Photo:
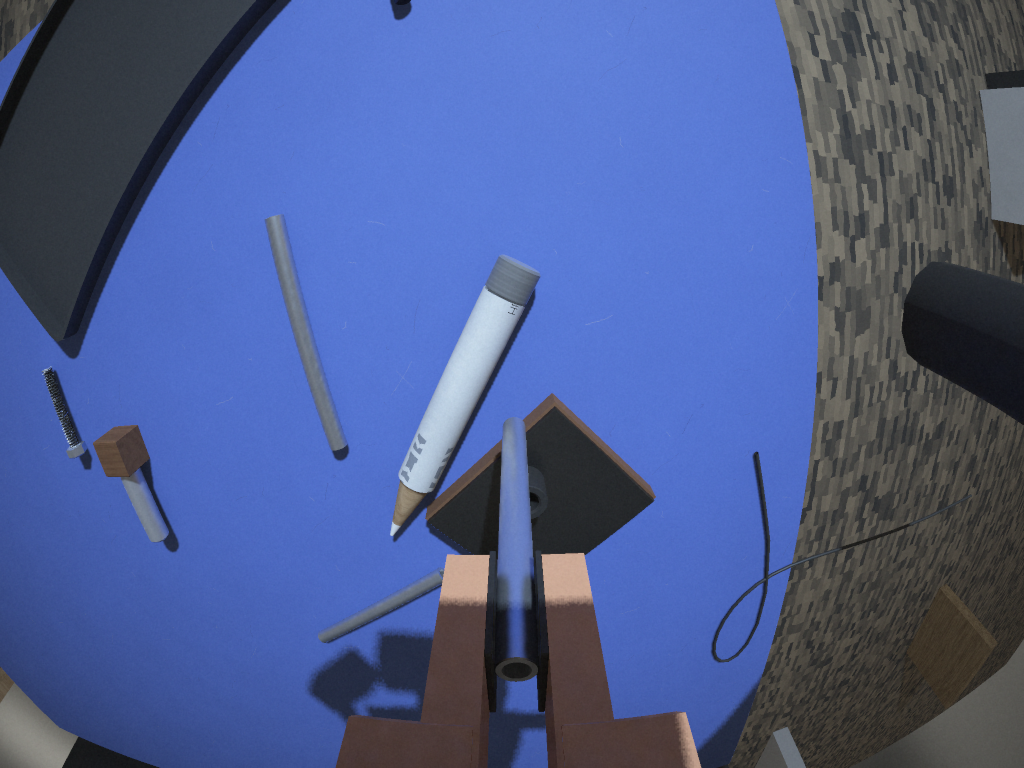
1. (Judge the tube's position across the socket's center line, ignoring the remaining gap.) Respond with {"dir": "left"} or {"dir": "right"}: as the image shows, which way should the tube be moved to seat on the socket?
{"dir": "right"}
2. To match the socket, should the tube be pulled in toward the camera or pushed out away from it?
Pushed out
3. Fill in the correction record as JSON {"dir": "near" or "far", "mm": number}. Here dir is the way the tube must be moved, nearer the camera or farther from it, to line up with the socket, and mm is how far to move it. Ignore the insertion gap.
{"dir": "far", "mm": 35.4}
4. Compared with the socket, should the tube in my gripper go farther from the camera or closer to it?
It should go farther from the camera.
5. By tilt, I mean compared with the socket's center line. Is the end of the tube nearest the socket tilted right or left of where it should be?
right
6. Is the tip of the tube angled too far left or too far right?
Too far right
